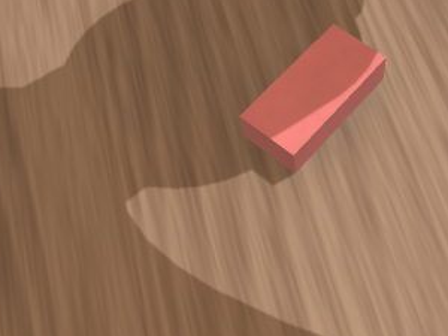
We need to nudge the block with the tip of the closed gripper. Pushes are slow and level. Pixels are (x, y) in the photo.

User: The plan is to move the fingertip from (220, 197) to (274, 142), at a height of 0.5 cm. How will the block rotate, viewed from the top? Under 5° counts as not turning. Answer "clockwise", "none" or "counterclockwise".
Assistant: none
